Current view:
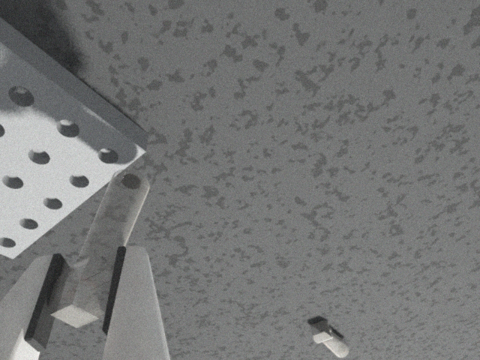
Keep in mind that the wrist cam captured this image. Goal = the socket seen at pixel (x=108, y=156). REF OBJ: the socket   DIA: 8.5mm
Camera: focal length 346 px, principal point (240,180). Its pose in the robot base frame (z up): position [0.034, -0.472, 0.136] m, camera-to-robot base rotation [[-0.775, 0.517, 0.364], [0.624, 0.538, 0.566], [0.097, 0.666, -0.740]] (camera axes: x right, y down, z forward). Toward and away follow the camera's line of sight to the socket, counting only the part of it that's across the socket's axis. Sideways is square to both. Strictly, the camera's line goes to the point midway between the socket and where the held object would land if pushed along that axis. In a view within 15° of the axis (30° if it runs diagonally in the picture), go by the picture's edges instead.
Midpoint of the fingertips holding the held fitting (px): (93,256)
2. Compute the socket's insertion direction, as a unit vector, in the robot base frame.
[0.00, 0.00, -1.00]
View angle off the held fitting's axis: 43°
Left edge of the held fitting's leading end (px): (124,173)
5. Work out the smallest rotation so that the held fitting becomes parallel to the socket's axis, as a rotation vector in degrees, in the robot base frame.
[-6, -5, 0]
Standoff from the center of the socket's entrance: 8 mm
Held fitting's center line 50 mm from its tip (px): (91,276)
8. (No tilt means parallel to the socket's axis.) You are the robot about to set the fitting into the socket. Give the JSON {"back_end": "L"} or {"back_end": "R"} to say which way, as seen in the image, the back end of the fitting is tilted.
{"back_end": "L"}
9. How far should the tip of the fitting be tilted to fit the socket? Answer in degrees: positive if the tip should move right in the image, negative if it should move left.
-8°
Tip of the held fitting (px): (133,176)
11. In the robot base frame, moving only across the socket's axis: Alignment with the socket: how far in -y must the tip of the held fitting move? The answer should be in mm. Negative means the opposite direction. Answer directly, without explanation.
11
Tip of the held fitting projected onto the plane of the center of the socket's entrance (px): (136,163)
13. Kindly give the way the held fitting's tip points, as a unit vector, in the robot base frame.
[-0.08, 0.11, -0.99]
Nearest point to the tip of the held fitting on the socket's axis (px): (104,168)
